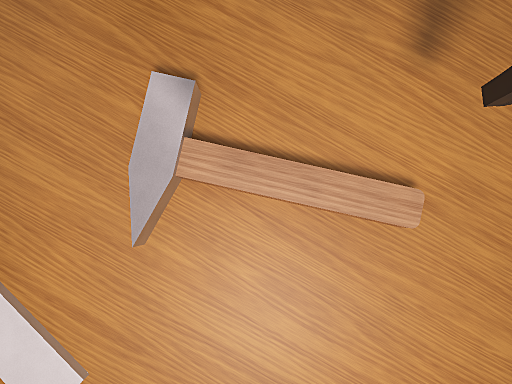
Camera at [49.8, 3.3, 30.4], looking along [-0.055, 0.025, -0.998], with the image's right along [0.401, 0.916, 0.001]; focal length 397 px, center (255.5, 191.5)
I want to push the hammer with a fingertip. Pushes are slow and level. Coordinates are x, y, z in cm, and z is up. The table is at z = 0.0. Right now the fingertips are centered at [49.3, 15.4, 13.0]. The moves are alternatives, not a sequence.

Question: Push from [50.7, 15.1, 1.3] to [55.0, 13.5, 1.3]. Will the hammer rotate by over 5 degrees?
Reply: Yes.

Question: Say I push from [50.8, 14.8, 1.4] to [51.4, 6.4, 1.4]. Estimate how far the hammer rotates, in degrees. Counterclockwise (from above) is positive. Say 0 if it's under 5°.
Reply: -23

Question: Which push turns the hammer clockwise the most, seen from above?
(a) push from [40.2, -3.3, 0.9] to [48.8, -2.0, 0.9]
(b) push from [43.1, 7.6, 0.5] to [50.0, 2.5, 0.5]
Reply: (b)

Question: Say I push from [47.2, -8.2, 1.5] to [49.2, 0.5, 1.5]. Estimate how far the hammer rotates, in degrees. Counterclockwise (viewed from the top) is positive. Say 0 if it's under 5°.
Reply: 45

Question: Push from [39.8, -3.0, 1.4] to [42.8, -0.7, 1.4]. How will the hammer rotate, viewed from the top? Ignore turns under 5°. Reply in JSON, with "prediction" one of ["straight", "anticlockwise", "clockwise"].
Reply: {"prediction": "straight"}
